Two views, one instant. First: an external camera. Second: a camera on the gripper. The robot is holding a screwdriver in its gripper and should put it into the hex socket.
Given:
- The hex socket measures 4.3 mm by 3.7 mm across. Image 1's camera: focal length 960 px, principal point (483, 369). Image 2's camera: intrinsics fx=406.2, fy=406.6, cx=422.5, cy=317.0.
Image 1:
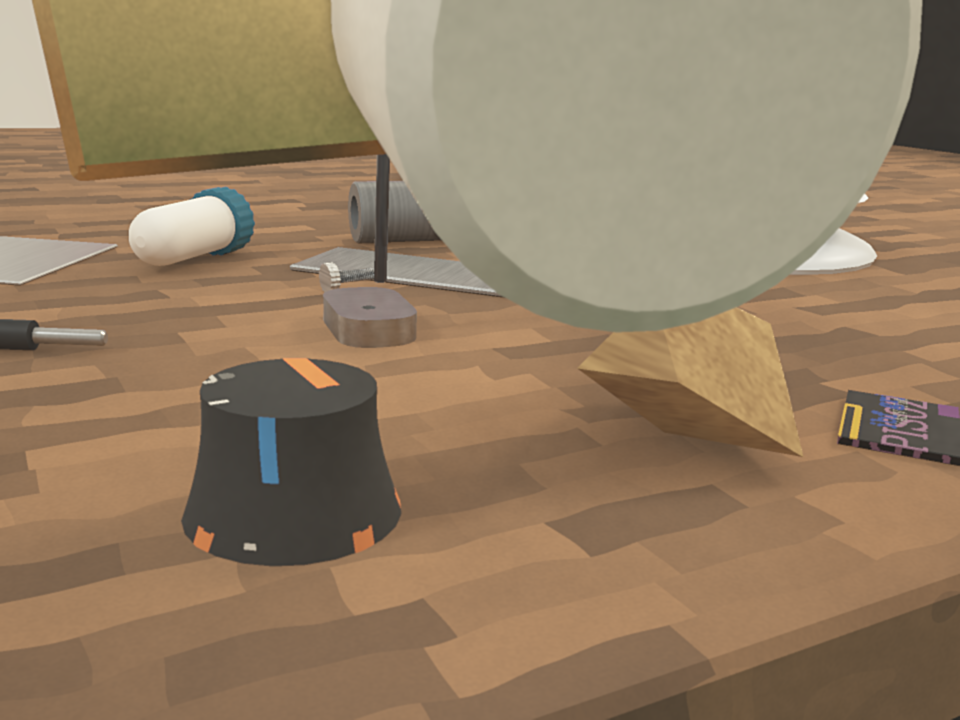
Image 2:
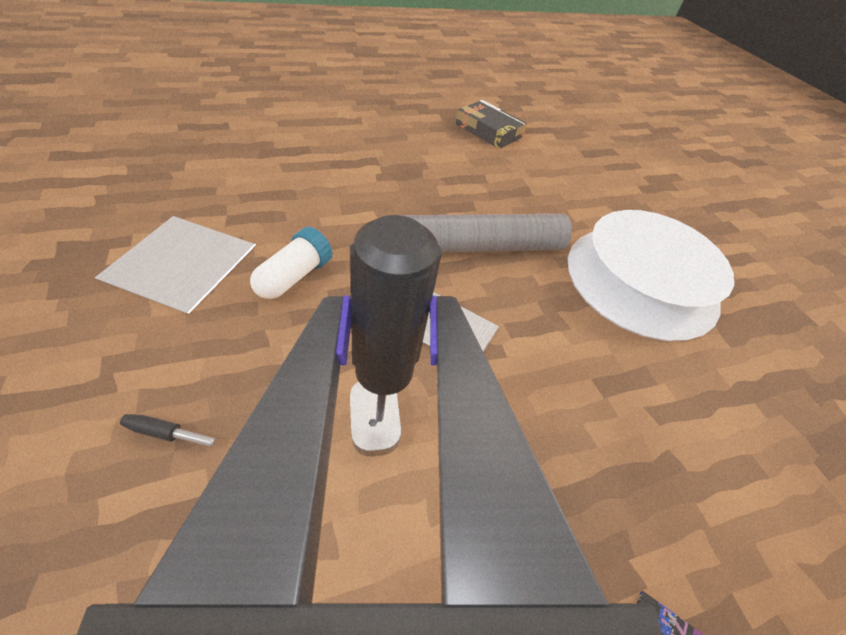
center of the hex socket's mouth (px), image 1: (368, 307)
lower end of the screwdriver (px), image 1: (380, 281)
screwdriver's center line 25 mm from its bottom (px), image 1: (382, 188)
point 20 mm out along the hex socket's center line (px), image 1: (368, 234)
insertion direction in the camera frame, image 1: [-0.04, 0.95, 0.32]
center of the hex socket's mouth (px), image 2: (372, 422)
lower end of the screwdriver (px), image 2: (379, 419)
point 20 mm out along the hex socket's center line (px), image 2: (373, 402)
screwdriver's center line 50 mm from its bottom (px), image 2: (385, 355)
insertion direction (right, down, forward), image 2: [-0.10, 0.62, 0.78]
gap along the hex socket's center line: 7.5 mm
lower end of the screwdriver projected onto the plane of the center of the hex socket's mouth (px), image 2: (379, 426)
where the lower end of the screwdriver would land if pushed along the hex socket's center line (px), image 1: (380, 308)
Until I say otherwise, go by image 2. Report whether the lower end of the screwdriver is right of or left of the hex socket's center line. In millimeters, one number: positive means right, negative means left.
2.9
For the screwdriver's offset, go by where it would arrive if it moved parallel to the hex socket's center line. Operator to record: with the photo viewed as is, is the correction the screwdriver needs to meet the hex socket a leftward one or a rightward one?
Leftward
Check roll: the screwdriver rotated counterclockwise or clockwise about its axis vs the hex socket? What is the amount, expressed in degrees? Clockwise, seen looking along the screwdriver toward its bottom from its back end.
Can't tell exactly from this view: probably between 21.0 degrees clockwise and 11.0 degrees counterclockwise. I'd look again from closer, or from another side.
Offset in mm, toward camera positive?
1.7 mm
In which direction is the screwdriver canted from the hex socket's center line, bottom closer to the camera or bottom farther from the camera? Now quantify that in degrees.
closer, 0.2 degrees
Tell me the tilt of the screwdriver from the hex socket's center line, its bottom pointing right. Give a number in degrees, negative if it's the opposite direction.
-1.3
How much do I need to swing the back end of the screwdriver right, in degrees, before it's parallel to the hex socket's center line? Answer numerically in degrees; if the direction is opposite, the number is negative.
-1.3
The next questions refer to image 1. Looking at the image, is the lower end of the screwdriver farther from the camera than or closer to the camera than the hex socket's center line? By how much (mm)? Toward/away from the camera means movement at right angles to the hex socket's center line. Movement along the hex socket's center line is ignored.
closer, 1.2 mm
